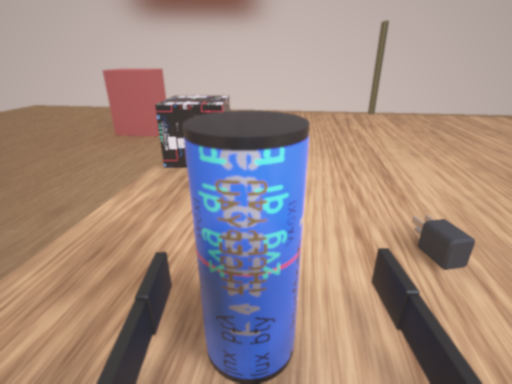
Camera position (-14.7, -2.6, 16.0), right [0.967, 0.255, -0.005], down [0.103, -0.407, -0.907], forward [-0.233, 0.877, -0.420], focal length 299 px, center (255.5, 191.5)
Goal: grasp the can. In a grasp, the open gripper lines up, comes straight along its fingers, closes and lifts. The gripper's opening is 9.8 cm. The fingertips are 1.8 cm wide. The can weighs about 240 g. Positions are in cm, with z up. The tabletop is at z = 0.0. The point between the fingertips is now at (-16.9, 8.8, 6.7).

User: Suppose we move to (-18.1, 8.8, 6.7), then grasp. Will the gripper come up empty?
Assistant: No.
